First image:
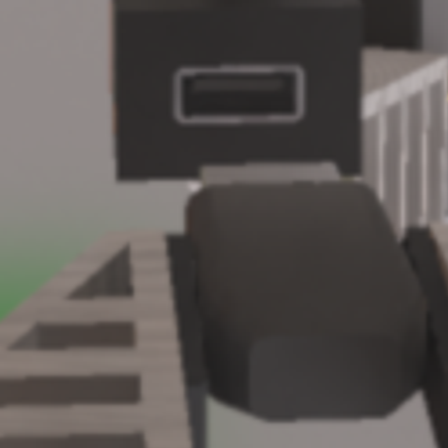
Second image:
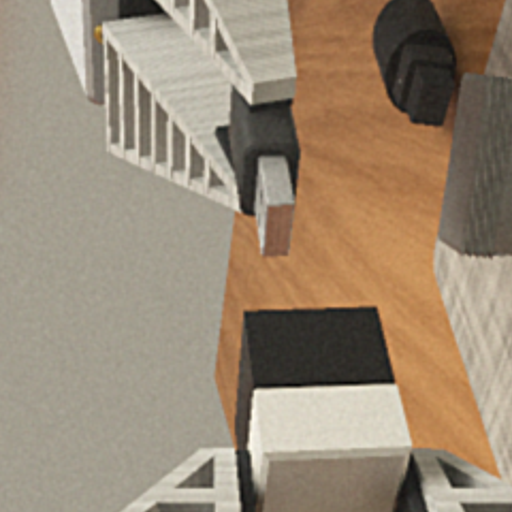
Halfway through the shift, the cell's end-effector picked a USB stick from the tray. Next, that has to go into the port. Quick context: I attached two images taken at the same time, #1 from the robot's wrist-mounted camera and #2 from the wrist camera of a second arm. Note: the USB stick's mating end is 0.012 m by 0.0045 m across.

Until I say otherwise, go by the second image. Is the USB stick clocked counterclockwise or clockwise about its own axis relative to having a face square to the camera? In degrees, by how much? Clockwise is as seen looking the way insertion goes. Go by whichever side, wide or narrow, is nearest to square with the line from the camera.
counterclockwise, 11 degrees
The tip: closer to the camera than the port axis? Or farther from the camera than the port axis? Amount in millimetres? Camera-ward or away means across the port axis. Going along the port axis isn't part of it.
0 mm
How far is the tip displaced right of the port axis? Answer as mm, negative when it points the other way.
0
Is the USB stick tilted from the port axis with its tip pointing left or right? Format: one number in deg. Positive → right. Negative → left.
0
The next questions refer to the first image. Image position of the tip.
(267, 187)
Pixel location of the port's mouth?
(239, 94)
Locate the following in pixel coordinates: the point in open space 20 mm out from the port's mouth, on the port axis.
(258, 156)
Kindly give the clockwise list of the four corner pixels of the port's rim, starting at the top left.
(179, 73), (298, 70), (298, 115), (180, 118)
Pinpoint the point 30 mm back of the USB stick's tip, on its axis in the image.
(308, 324)
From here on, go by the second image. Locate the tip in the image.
(278, 231)
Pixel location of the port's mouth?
(302, 369)
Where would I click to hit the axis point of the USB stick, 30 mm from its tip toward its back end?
(258, 117)
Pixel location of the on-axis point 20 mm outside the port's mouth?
(285, 270)
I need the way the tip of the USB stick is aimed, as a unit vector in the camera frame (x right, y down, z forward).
[0.07, 0.68, -0.73]
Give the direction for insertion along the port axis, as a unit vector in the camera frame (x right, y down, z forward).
[0.07, 0.68, -0.73]
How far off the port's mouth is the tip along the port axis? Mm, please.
29 mm
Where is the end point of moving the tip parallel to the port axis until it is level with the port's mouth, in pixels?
(302, 369)
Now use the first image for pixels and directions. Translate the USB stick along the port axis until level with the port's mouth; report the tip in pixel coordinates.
(239, 94)
